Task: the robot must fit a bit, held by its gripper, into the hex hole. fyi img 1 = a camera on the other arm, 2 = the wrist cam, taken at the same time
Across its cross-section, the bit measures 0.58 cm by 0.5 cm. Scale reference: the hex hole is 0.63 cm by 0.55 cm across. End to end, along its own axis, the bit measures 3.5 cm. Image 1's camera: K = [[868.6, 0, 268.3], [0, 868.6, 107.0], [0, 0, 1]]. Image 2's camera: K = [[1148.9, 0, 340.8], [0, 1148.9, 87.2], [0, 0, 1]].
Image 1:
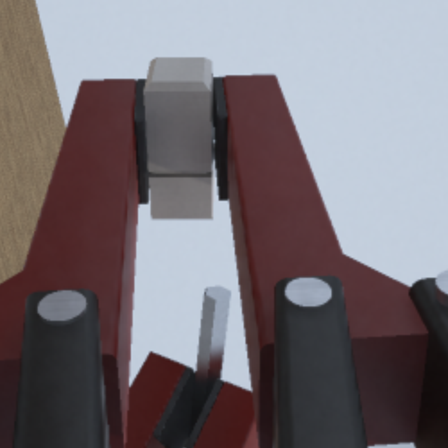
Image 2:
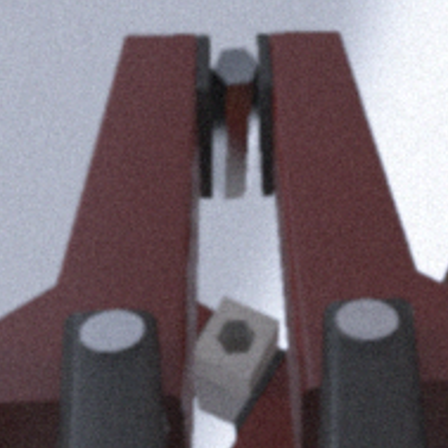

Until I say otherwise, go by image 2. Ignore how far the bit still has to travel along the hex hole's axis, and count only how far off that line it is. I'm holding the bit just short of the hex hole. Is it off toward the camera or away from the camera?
It's off away from the camera.

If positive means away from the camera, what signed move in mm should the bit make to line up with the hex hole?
-10.6 mm

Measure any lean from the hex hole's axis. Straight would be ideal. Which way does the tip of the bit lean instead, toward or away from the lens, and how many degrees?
Away from the lens, 10°

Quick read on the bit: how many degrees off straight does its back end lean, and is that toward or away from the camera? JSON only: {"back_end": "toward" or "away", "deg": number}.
{"back_end": "toward", "deg": 10}

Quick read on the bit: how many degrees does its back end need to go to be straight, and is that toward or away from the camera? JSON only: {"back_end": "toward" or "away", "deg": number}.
{"back_end": "away", "deg": 10}

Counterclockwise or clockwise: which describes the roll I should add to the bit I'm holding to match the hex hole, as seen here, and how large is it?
Clockwise, 7°.

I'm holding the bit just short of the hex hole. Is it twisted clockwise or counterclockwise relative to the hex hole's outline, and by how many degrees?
Counterclockwise, 7 degrees.
